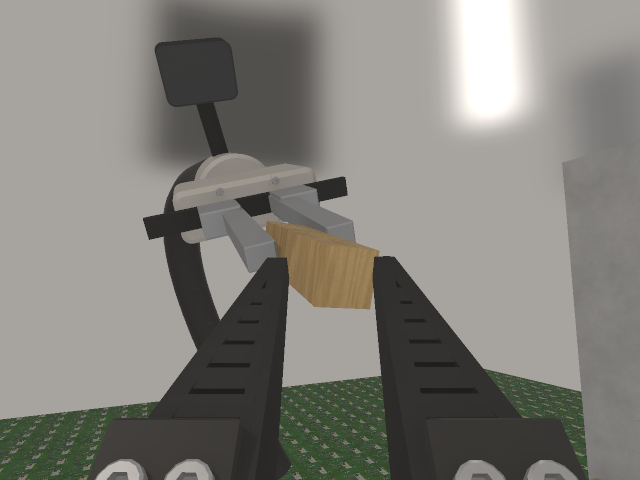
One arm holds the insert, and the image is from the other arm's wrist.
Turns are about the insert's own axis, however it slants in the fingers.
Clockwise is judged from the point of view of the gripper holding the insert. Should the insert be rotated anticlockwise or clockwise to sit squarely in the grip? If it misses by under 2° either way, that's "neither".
clockwise

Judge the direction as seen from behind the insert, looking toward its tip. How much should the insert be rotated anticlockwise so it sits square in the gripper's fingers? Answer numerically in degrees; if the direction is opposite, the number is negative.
-20

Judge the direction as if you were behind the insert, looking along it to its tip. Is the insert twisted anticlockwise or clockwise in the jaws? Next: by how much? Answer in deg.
anticlockwise, 20°

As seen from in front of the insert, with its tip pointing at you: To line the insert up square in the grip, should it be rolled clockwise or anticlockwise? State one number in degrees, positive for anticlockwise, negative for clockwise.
20
